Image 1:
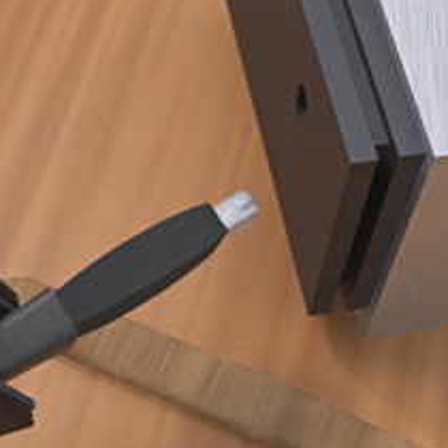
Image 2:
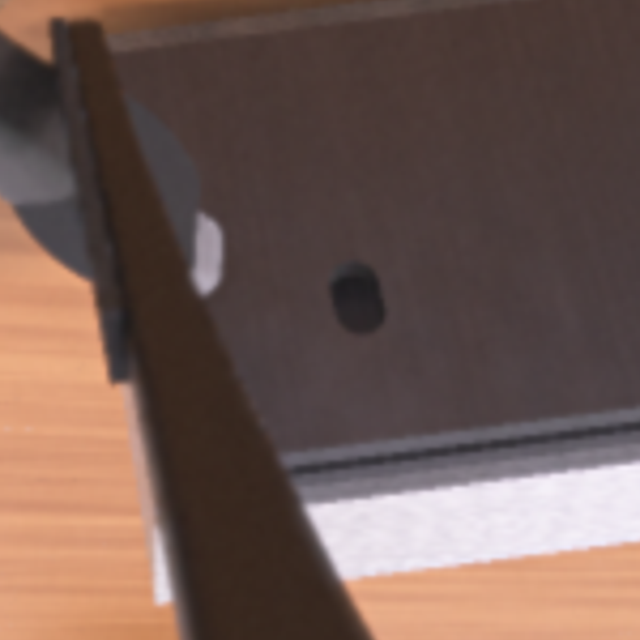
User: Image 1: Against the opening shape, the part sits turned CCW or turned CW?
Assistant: CW

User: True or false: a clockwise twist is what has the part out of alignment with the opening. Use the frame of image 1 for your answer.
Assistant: True

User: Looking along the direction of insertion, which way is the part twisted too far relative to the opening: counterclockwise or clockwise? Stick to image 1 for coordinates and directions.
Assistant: clockwise

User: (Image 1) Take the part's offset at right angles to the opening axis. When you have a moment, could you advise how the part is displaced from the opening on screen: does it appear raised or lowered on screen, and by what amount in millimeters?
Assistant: Lowered, 13 mm

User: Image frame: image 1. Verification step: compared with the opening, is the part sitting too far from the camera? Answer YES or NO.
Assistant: NO

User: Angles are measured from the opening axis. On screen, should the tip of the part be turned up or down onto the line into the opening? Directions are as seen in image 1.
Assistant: down

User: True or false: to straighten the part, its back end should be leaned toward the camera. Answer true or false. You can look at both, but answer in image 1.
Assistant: false

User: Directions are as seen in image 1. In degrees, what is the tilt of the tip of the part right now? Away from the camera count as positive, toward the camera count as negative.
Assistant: +16°
